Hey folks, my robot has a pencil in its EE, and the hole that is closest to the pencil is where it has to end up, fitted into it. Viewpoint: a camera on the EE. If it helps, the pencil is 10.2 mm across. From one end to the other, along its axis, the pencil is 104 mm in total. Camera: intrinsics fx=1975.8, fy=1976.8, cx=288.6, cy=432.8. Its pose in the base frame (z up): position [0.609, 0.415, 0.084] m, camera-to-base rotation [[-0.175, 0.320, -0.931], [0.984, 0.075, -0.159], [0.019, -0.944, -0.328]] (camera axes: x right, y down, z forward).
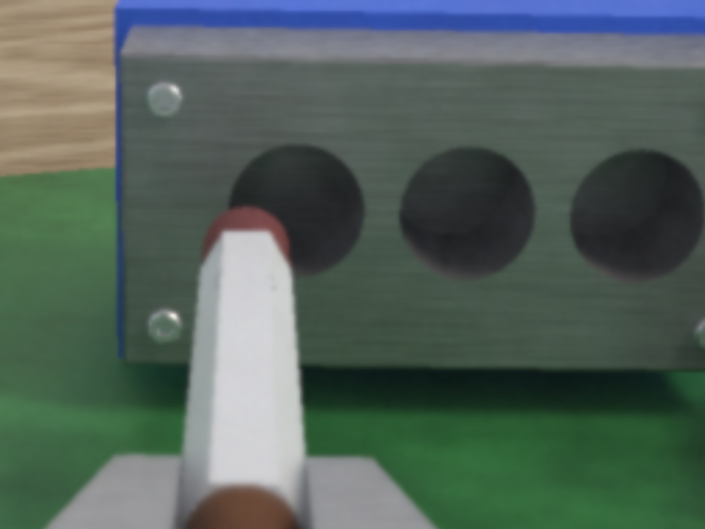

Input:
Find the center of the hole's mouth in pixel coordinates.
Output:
(296, 211)

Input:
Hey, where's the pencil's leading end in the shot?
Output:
(246, 247)

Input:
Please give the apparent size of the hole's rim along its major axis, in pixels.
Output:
136 px

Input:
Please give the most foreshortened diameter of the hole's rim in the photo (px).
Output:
132 px

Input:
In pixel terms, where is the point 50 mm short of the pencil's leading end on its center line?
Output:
(244, 373)

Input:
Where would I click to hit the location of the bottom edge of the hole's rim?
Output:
(296, 277)

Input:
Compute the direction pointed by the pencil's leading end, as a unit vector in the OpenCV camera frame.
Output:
[-0.02, -0.33, 0.94]

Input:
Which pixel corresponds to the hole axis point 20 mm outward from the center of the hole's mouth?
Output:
(300, 249)

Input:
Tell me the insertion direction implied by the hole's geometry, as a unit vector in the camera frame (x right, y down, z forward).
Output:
[-0.02, -0.33, 0.94]

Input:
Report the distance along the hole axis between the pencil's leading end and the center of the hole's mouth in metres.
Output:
Can't tell exactly from nearly end-on: about 0.0050 to 0.0320 m. A look from the side would help.

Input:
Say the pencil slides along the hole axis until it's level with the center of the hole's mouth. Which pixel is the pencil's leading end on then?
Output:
(246, 214)

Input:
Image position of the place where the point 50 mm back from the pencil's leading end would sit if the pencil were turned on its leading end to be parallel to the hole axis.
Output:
(244, 373)

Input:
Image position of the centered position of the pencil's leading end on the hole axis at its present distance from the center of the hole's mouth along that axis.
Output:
(299, 244)

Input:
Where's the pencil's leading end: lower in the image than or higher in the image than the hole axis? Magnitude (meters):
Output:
lower, 0.0004 m

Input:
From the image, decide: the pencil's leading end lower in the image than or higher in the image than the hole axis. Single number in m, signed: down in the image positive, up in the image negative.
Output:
+0.0004

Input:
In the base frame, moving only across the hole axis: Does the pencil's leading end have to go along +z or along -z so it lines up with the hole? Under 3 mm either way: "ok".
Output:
ok

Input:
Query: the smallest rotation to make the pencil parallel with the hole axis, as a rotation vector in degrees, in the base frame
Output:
[0, 0, 0]

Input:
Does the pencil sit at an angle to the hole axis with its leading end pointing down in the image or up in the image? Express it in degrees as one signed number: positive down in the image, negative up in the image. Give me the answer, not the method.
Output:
0.0

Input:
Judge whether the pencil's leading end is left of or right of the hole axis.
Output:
left

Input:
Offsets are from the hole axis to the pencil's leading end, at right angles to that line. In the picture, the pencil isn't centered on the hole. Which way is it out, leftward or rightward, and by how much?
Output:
Leftward, 6.4 mm

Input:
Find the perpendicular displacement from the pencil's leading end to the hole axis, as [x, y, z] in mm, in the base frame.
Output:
[-1.2, 6.3, 0.5]

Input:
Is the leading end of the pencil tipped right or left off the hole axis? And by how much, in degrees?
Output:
0.0°

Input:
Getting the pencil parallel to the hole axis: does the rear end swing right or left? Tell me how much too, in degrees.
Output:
0.0°
